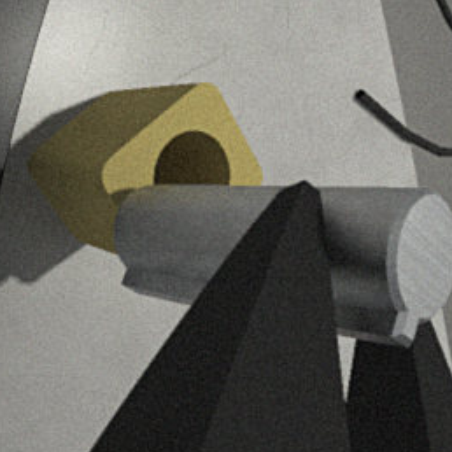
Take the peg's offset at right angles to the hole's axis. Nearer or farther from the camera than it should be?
nearer
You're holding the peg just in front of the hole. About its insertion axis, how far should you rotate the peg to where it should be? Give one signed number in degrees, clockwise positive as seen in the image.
+22.5°
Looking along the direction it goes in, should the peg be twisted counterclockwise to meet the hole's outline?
No.
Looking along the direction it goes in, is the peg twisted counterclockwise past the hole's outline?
Yes.
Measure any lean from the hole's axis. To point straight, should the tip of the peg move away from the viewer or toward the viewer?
away
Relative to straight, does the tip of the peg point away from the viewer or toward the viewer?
toward
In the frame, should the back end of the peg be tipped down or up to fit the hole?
down
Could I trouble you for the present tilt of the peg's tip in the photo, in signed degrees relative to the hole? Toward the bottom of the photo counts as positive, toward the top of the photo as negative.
+4.6°
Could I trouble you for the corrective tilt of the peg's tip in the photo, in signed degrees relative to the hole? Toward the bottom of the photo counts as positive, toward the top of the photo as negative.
-4.6°
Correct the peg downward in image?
No
